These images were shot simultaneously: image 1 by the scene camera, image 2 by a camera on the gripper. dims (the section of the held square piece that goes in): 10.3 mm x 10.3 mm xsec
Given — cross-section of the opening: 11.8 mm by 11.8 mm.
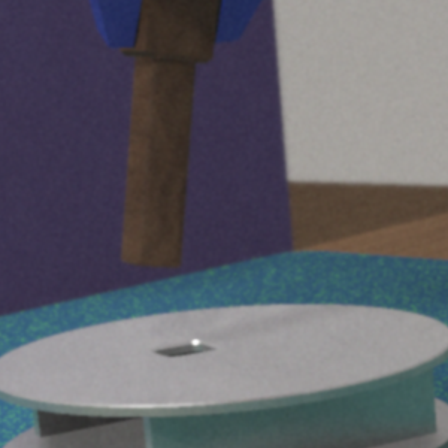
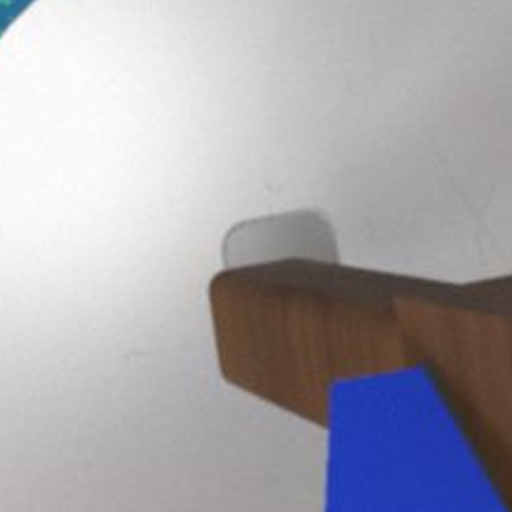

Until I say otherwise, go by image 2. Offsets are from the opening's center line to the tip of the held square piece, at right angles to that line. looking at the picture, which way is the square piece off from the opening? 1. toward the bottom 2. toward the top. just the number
1

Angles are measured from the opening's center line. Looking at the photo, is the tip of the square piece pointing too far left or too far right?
It's pointing too far left.

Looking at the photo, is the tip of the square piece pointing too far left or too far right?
It's pointing too far left.

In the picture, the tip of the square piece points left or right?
left

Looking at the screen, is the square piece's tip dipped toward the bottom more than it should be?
Yes

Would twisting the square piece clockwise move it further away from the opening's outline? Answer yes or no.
Yes

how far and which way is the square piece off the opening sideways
6 mm left
